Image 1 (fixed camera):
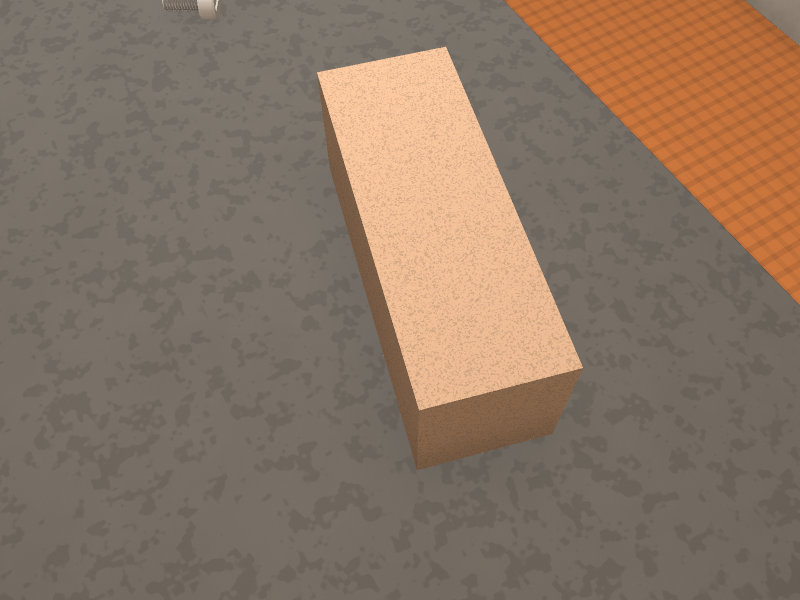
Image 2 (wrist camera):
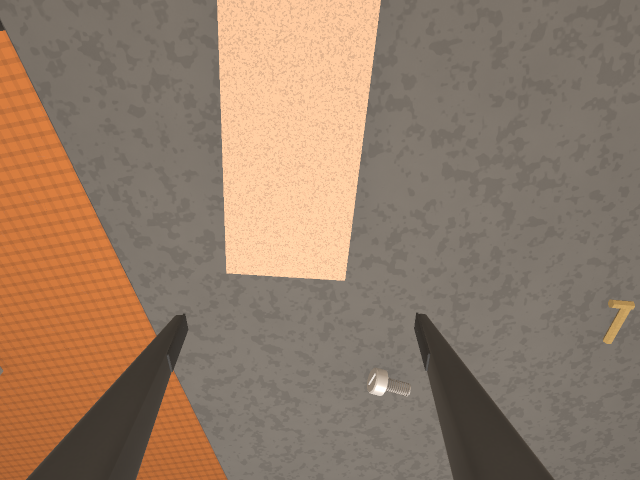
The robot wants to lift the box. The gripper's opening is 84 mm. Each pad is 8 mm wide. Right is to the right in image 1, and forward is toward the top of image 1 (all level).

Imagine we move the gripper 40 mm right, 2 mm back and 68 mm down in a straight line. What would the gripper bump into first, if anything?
Nothing
